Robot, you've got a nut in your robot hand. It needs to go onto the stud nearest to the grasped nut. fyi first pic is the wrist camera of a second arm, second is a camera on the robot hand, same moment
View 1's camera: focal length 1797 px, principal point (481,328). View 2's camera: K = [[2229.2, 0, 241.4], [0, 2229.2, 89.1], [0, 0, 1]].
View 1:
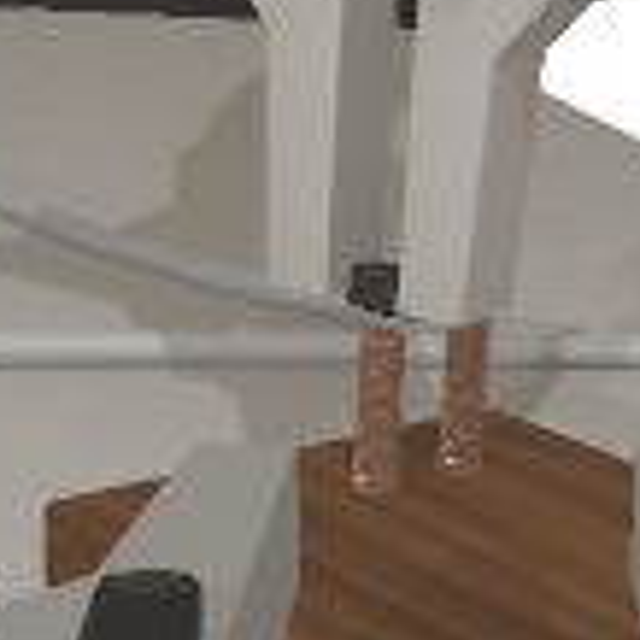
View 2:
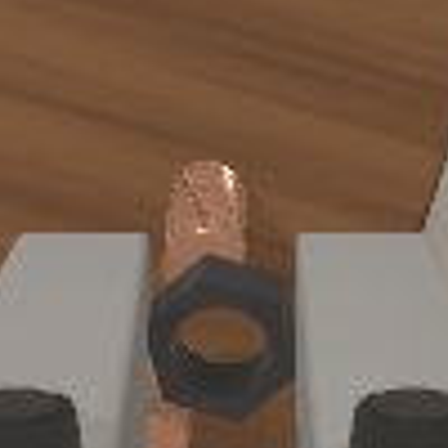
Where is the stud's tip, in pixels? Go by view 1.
(384,334)
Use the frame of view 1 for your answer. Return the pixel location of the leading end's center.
(388,309)
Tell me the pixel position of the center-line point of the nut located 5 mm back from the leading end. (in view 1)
(396,271)
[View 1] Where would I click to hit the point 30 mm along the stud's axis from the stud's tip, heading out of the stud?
(399,92)
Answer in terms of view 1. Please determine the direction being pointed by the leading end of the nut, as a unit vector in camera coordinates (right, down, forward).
[-0.19, 0.97, 0.18]
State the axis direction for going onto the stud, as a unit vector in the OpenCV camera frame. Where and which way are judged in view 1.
[-0.08, 0.96, 0.26]
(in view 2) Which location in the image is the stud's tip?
(203,268)
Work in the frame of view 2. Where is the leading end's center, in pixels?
(225,320)
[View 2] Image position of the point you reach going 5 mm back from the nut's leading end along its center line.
(220,352)
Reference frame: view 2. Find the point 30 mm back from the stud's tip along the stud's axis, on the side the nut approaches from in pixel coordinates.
(195,419)
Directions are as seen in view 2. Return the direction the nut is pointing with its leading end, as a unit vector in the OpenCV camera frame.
[0.06, -0.34, 0.94]
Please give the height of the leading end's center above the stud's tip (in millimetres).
2.3 mm
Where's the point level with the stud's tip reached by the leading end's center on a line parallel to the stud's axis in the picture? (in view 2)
(225,310)
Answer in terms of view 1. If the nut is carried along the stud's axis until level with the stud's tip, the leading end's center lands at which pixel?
(387,327)
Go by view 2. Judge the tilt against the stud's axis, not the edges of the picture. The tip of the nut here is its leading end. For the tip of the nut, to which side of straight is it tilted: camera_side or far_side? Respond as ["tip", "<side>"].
["tip", "camera_side"]
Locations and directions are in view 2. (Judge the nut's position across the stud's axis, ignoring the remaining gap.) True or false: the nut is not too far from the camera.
False
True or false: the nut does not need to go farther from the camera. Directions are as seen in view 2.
True
